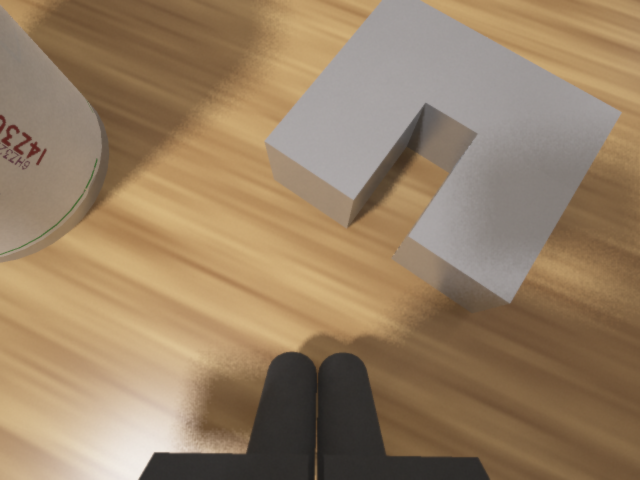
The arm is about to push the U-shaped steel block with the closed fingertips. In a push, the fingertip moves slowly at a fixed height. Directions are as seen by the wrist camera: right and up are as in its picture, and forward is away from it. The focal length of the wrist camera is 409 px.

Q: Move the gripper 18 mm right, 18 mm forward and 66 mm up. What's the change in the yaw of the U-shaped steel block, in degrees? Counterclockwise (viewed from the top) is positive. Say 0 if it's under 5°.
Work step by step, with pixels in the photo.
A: The push goes from (317, 375) to (378, 134).
In the photo, it goes mostly up.
The center of mass is at (436, 143).
The push's line passes left of the center of mass.
Pushing up, left of the center of mass, turns it clockwise.
Answer: -22
